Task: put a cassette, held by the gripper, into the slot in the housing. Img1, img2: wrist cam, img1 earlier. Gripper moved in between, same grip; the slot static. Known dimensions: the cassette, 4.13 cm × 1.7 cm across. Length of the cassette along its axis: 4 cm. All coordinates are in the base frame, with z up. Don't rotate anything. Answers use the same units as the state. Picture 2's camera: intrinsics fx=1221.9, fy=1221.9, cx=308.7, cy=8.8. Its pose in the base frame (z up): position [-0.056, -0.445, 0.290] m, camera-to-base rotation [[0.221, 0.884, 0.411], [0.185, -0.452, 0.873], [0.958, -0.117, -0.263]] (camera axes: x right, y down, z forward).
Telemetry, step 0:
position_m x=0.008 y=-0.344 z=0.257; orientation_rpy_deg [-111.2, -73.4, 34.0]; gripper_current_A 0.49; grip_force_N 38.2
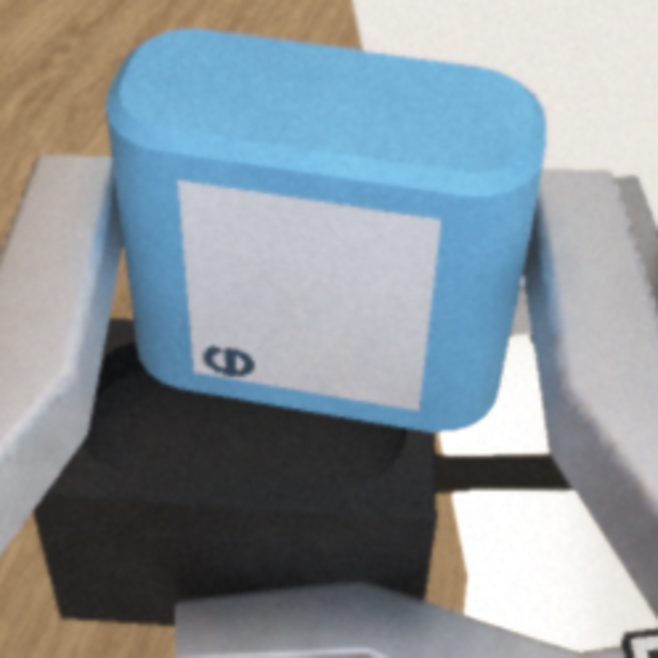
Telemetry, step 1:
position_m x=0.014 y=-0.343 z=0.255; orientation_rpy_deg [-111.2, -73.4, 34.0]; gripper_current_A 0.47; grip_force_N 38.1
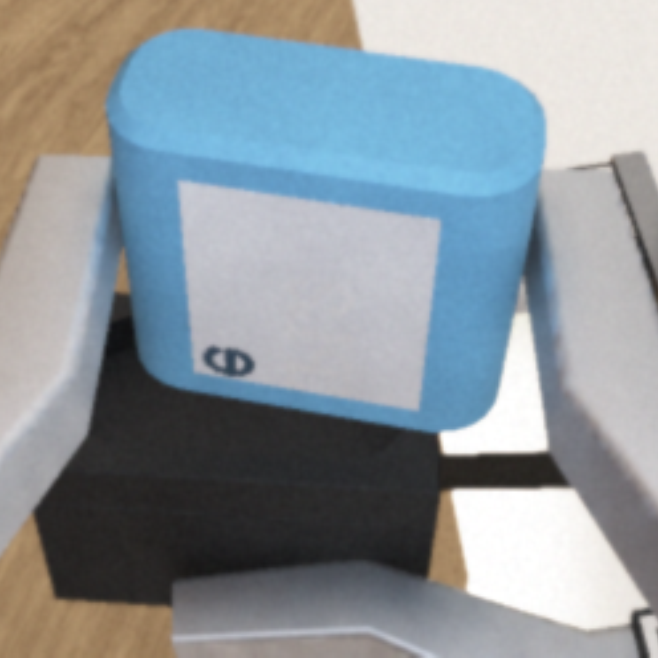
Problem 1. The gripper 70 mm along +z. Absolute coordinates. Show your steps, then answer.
Now at x=0.014 y=-0.343 z=0.255
Move by x=0.000 y=0.000 z=0.070
x: 0.014 + 0.000 = 0.014
y: -0.343 + 0.000 = -0.343
z: 0.255 + 0.070 = 0.325
Answer: x=0.014 y=-0.343 z=0.325

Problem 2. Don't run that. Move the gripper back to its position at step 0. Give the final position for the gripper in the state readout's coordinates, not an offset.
x=0.008 y=-0.344 z=0.257

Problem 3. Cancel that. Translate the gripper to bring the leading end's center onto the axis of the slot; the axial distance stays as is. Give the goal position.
x=0.009 y=-0.336 z=0.244
